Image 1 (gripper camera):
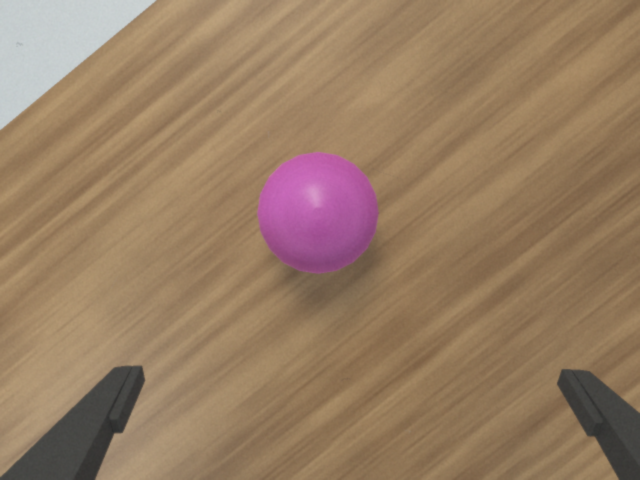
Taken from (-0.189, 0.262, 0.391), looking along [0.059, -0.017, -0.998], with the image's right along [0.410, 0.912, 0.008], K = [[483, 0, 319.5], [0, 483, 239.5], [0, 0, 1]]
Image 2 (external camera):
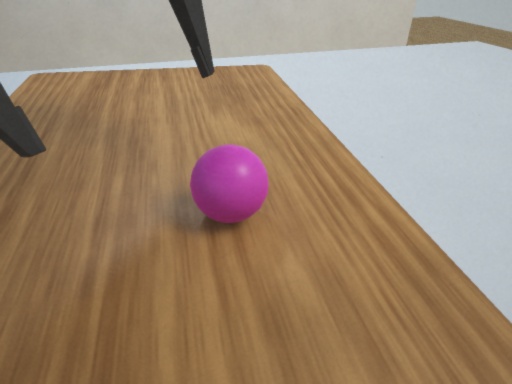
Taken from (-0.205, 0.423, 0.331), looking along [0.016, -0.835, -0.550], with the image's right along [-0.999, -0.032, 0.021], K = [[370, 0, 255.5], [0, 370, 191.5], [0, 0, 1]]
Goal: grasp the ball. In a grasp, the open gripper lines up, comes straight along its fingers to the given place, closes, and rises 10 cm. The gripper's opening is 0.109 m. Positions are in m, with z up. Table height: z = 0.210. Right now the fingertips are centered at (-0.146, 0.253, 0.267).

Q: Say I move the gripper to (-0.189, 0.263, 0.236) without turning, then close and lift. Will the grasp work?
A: Yes.

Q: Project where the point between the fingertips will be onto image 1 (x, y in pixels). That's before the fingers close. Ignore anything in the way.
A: (318, 209)

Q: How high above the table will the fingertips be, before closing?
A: 0.026 m

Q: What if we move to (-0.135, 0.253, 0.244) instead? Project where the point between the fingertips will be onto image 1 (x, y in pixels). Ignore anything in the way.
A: (361, 380)

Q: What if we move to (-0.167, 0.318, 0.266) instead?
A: (548, 199)
